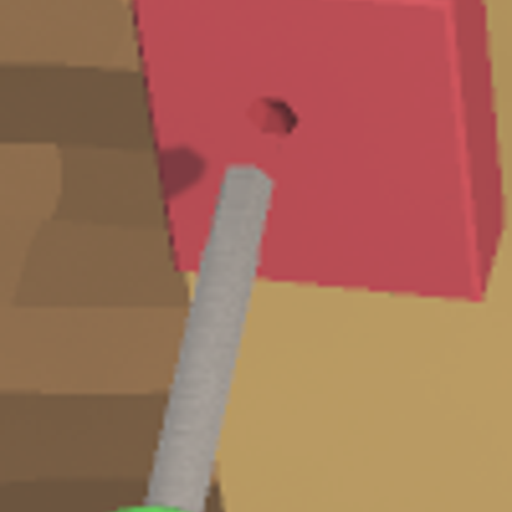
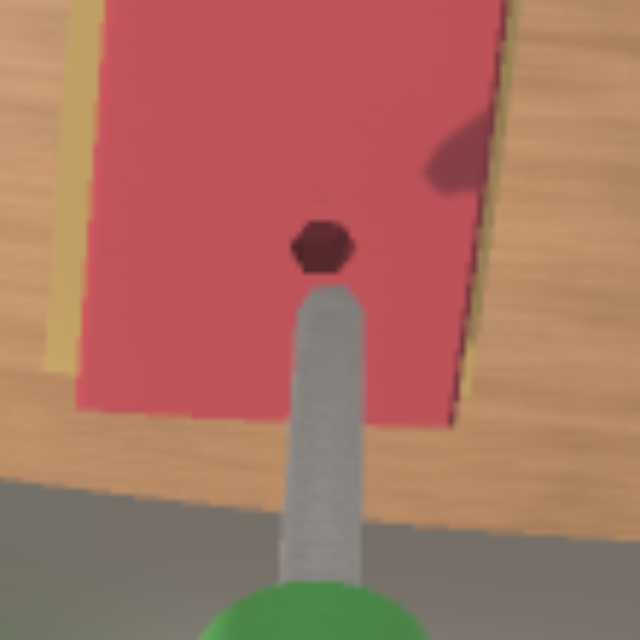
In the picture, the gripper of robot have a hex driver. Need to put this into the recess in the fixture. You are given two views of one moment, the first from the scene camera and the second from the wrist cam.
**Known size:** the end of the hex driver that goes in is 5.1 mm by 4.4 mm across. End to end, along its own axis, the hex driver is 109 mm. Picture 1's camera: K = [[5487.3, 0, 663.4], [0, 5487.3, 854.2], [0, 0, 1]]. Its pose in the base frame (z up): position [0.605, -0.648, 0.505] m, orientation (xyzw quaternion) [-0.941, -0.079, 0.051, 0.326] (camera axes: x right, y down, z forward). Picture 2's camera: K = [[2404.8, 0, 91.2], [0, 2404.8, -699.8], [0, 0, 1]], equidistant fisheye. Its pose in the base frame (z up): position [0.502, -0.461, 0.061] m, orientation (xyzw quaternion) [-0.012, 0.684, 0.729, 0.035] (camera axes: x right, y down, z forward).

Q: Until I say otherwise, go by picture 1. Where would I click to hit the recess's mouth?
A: (272, 116)
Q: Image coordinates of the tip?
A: (247, 181)
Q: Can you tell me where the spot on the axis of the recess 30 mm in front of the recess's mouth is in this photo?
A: (197, 345)
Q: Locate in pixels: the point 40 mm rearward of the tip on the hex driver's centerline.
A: (176, 497)
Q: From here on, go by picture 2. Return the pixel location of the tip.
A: (330, 309)
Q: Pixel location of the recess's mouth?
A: (323, 248)
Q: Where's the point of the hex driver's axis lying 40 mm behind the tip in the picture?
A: (318, 606)
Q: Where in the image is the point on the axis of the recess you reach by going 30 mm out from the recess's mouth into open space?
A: (347, 438)
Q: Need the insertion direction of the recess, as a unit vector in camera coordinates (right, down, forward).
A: [0.03, -0.06, 1.00]
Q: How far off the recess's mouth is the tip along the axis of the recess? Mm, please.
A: 9 mm
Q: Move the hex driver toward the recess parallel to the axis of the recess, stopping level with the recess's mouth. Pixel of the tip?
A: (323, 255)
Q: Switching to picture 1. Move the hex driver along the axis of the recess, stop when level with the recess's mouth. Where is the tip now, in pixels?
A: (270, 111)
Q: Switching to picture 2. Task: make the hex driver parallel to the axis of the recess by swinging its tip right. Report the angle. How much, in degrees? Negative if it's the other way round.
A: -4
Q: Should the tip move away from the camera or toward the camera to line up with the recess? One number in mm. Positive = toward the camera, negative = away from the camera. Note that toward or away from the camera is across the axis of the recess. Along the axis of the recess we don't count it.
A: 1
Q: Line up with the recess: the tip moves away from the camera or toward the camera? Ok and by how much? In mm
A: Toward, 1 mm
